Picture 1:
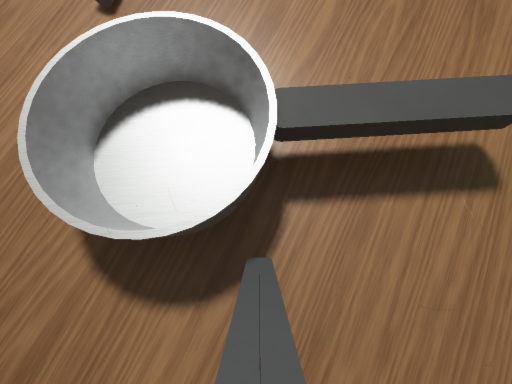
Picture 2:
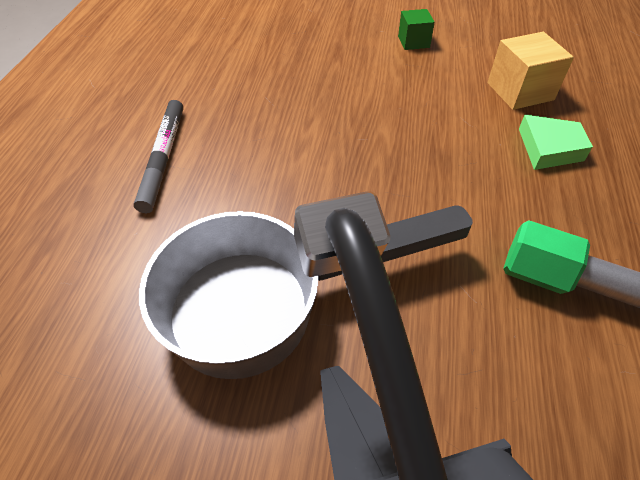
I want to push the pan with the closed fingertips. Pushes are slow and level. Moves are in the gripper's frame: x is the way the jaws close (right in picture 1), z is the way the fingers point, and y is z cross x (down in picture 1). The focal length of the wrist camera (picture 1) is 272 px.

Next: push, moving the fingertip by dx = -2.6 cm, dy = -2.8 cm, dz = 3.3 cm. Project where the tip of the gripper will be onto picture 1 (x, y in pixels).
(213, 181)

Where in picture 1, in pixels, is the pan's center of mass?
(187, 137)

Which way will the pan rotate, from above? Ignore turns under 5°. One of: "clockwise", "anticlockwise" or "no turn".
no turn
